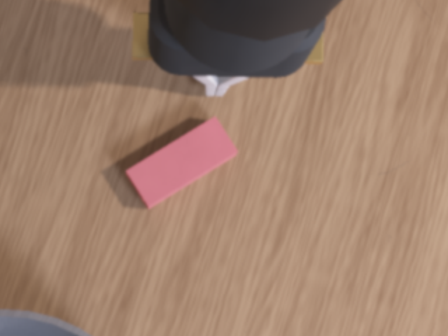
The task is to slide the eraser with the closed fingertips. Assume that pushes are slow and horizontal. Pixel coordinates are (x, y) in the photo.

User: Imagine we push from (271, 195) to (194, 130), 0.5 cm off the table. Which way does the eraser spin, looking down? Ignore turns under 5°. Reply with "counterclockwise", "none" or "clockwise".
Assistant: counterclockwise
